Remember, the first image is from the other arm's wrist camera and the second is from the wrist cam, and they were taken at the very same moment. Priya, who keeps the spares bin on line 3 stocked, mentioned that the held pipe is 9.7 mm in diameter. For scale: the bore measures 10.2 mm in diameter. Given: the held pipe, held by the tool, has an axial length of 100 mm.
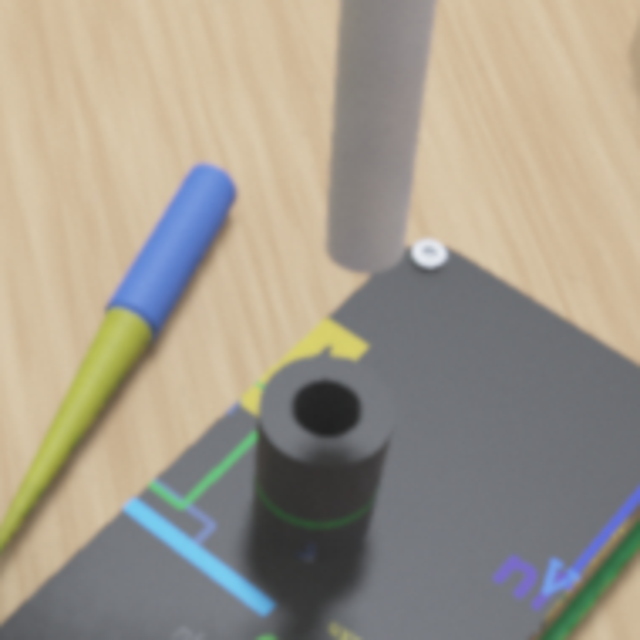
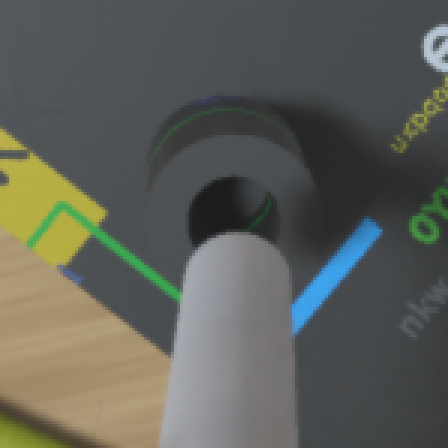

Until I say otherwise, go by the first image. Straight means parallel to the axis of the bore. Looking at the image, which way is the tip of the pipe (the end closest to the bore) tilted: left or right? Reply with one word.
right
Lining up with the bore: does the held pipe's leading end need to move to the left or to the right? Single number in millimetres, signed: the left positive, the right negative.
1.6
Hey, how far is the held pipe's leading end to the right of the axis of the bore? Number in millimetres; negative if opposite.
1.6
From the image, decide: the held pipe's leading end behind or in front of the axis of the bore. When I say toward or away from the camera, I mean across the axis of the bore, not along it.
Behind
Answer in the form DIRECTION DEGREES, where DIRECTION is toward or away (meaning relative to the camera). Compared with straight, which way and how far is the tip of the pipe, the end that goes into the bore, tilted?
toward 3
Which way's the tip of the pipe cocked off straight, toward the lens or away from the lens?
Toward
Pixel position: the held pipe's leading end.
[364, 245]
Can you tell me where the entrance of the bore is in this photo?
[326, 408]
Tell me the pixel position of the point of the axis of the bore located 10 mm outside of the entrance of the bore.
[333, 363]
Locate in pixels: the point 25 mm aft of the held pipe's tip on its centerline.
[382, 60]
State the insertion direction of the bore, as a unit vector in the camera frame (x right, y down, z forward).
[-0.03, 0.46, 0.89]
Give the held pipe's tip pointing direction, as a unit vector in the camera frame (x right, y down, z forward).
[0.01, 0.52, 0.85]
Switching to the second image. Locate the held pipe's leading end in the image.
[237, 283]
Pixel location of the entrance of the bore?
[234, 222]
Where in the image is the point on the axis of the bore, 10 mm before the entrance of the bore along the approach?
[238, 244]
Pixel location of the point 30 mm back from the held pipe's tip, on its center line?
[230, 406]
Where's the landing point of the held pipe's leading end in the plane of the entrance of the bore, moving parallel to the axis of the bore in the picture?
[224, 206]
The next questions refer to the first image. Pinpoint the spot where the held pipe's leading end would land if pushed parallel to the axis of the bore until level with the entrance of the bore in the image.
[339, 402]
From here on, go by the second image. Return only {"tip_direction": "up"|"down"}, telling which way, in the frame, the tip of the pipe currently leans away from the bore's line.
{"tip_direction": "up"}
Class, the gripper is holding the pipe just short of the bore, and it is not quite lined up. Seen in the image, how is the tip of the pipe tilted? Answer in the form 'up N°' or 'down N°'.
up 2°
